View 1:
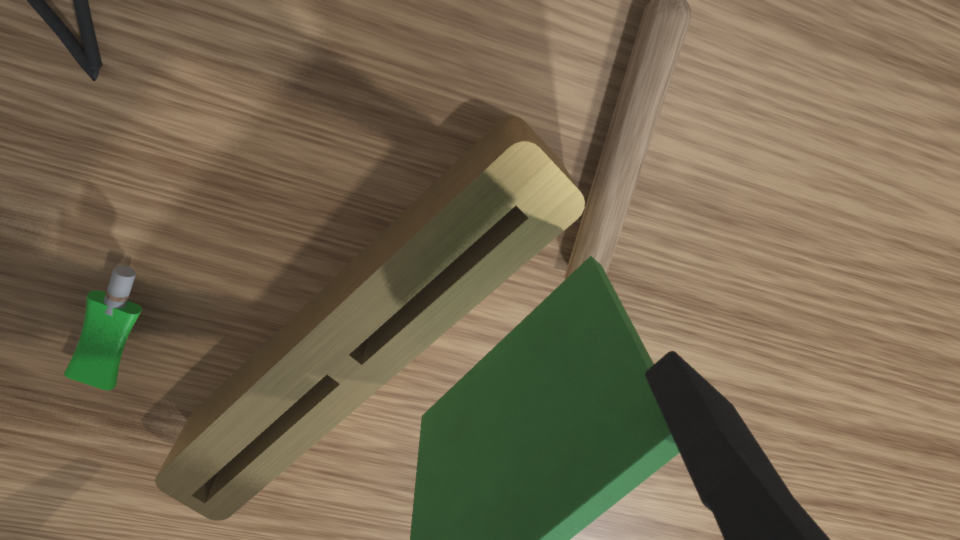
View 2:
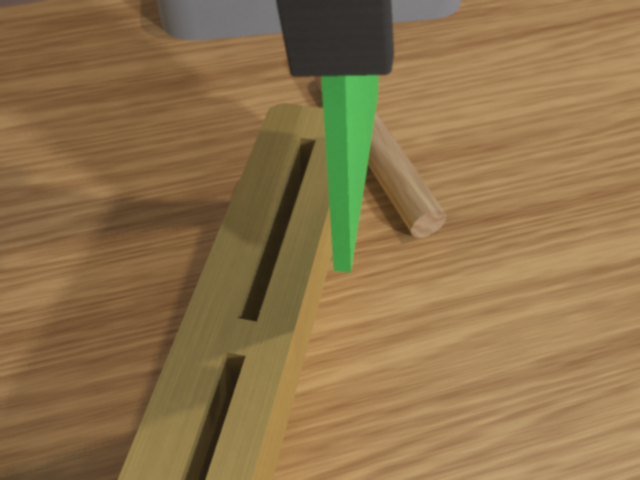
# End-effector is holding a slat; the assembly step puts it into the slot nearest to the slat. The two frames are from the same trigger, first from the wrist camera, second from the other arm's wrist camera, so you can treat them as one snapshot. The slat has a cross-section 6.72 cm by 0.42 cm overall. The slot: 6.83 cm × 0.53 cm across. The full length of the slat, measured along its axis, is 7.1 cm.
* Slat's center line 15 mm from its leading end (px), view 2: [357, 130]
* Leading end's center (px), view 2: [358, 172]
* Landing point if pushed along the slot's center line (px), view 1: [502, 315]
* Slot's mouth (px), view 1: [434, 289]
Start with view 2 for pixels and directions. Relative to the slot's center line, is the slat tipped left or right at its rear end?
Left
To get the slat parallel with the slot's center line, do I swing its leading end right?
No
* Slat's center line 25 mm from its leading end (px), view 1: [514, 396]
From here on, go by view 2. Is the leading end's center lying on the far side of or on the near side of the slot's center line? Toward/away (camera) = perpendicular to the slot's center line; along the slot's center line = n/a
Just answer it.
Far side
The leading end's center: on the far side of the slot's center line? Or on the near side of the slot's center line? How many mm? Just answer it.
3.2 mm to the far side
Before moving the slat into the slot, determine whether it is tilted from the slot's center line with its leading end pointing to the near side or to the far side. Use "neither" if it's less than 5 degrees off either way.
neither
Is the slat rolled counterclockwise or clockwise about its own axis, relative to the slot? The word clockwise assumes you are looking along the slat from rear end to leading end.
Counterclockwise
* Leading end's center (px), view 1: [507, 343]
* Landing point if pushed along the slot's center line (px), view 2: [355, 210]
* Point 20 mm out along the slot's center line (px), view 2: [277, 170]
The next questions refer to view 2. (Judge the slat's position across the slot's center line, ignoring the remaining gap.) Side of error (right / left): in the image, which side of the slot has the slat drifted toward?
Right
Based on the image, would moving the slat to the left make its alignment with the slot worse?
No
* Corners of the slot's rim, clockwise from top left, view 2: [299, 137], [316, 139], [256, 321], [236, 318]
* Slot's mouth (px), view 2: [280, 219]
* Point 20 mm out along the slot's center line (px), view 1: [434, 325]
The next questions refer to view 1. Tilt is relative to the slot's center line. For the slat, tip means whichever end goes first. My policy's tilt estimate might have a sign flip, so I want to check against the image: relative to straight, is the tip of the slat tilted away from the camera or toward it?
The tip is tilted away from the camera.
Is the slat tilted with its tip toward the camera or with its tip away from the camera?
It's tilted 3° with its tip away from the camera.
